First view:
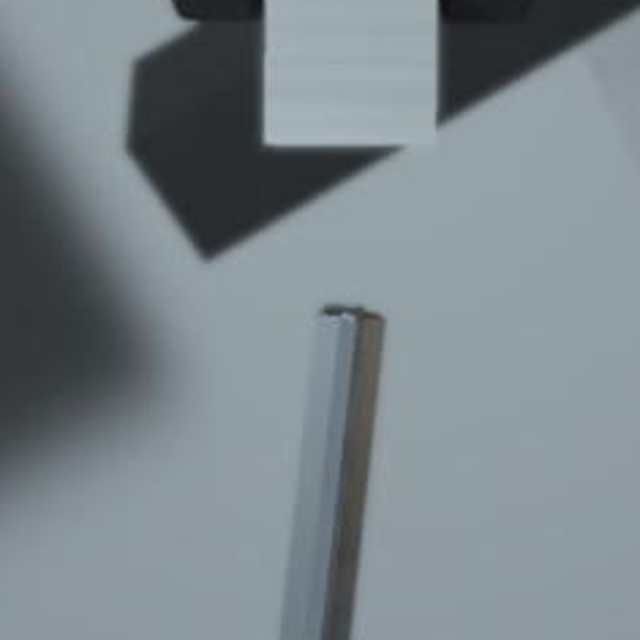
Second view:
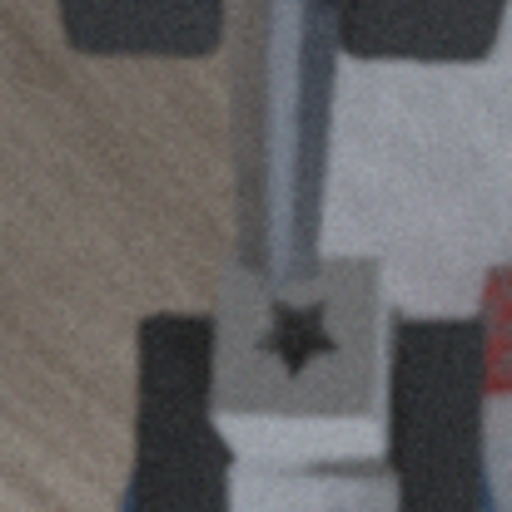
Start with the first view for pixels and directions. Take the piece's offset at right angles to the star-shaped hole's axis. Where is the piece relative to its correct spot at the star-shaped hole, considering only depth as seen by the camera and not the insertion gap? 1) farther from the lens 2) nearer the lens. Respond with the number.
1
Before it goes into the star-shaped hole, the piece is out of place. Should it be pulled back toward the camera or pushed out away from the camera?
Pulled back
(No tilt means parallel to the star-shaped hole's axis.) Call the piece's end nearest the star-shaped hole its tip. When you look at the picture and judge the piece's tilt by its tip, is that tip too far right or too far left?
The tip is too far right.
